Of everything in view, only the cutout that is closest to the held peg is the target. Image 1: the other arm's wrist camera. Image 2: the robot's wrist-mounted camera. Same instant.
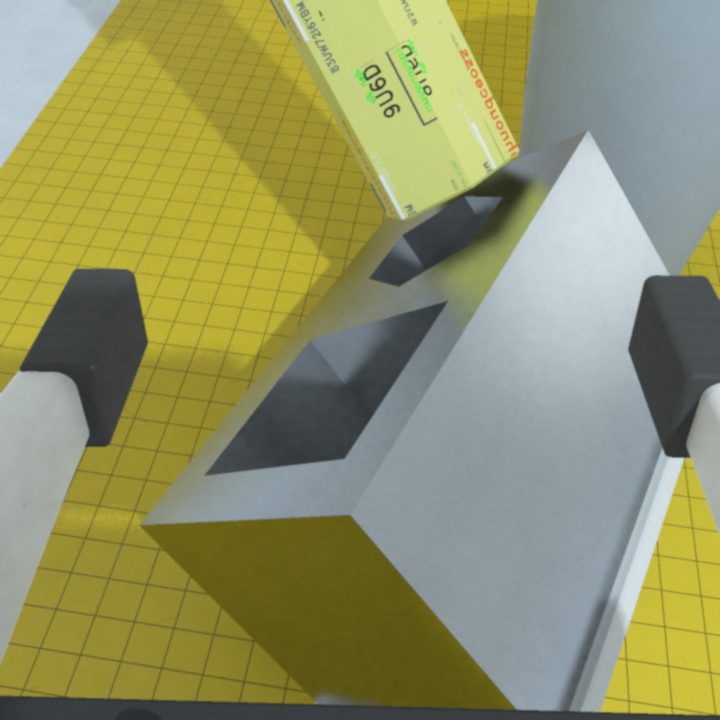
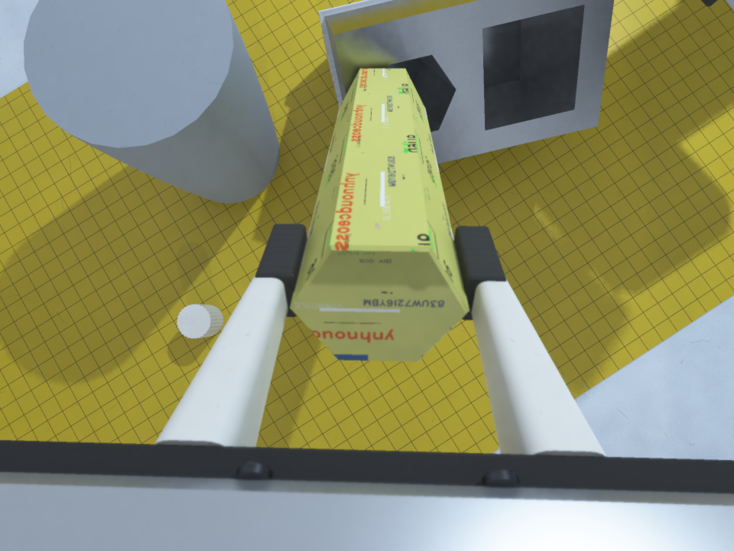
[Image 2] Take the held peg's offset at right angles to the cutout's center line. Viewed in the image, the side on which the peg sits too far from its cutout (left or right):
Left
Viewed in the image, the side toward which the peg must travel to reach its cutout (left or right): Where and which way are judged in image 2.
Right
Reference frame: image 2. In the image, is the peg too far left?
Yes
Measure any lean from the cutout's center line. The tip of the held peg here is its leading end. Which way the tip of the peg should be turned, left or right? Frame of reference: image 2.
It should be turned to the left.
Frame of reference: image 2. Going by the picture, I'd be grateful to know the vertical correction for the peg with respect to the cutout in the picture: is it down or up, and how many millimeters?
Up, 2.2 mm
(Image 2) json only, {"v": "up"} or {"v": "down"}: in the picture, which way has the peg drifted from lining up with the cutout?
{"v": "down"}
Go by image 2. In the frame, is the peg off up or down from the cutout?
down
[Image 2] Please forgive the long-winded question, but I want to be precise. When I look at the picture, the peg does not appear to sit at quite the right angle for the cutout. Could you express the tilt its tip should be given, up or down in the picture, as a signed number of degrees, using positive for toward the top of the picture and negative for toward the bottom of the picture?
-3°
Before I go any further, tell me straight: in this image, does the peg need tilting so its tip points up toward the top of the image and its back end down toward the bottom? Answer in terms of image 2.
No
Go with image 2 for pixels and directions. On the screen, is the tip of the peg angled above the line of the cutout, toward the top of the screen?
Yes
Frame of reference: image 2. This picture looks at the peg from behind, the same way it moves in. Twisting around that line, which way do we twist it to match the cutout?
Counterclockwise.
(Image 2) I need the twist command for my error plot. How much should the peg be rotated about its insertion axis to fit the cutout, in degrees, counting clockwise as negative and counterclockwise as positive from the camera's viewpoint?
10°
